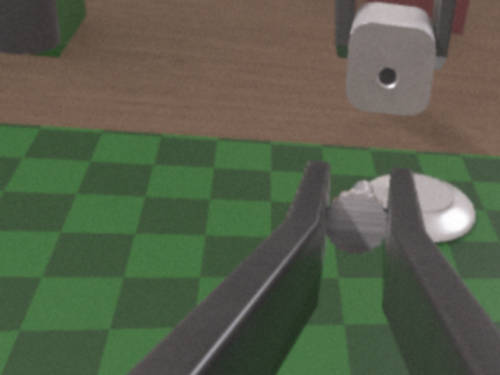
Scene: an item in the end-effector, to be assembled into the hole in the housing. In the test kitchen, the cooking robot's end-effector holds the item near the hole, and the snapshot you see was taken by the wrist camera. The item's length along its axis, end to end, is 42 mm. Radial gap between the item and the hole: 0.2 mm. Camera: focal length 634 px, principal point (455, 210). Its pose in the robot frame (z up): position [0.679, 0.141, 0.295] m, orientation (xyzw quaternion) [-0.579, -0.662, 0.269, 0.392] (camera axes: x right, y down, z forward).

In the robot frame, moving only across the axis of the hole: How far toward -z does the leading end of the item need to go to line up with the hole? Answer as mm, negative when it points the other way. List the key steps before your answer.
Move to the right ≈ 4.9 mm, along [-0.09, 0.99, 0.07]
Move away from the viewer ≈ -16.0 mm, along [0.06, 0.08, -1.00]
z: 4.9 × 0.07 + -16.0 × -1.0 = 16.3 mm
Answer: -16.3
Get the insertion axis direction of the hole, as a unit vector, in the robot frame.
[-0.99, -0.09, -0.07]
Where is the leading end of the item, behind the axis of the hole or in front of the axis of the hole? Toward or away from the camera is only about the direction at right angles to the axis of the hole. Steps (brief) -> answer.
Tip at (363, 190), hole at (387, 77)
Gap along the axis ≈ 52.7 mm
Pushed straight in, it lands at (370, 118)
Its miss has a component of 42.8 px away from the viewer
Scale that way ≈ 2.68 px/mm
Offset = 42.8 / 2.68 = 16.0 mm
Answer: Behind
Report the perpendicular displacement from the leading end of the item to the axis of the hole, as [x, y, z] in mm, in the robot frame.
[-1.4, 3.6, 16.3]
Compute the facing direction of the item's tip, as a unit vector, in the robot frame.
[-0.92, -0.05, -0.38]
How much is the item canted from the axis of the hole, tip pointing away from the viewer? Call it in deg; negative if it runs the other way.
19
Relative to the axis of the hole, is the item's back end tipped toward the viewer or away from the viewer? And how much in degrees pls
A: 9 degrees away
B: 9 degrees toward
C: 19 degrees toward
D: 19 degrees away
C
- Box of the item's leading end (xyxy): [353, 180, 373, 200]
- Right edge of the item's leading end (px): (373, 191)
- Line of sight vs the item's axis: 11 degrees
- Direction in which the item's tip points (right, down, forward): [-0.10, -0.21, 0.97]
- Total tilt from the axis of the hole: 19 degrees
